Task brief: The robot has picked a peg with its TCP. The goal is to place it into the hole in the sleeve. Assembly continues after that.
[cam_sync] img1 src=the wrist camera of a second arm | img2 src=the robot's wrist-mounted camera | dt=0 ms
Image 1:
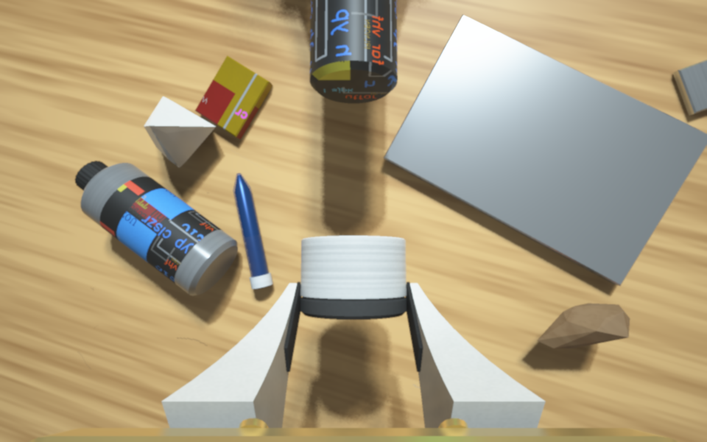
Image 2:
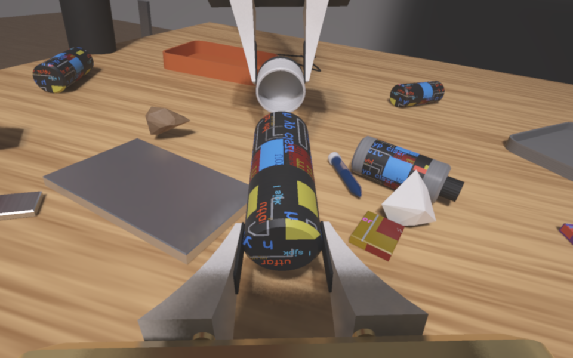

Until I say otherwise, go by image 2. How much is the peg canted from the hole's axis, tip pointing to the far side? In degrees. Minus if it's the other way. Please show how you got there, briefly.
Tip at x=281, y=133
50 mm back along its center line: x=282, y=192
If it were straight, that would be at x=282, y=192
The difference has a component of 0.0 px to the far side
At about 1.64 px/mm, that's 0.0 / 1.64 = 0.0 mm
Its tail end leans asin(0.0 / 50) = 0° that way
Answer: 0

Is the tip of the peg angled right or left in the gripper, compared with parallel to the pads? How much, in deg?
0°

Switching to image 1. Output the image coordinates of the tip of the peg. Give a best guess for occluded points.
x=353, y=88

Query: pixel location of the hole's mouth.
x=353, y=239

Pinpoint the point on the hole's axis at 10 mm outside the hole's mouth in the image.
x=353, y=209

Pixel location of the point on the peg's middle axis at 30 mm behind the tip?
x=353, y=7

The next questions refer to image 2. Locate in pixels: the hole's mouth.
x=280, y=92

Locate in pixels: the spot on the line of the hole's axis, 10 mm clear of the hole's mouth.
x=280, y=99

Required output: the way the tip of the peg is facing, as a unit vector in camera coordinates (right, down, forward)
[-0.02, -0.64, 0.77]

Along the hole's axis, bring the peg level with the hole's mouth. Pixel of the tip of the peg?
x=280, y=92

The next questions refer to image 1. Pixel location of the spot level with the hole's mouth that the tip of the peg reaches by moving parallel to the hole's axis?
x=353, y=239
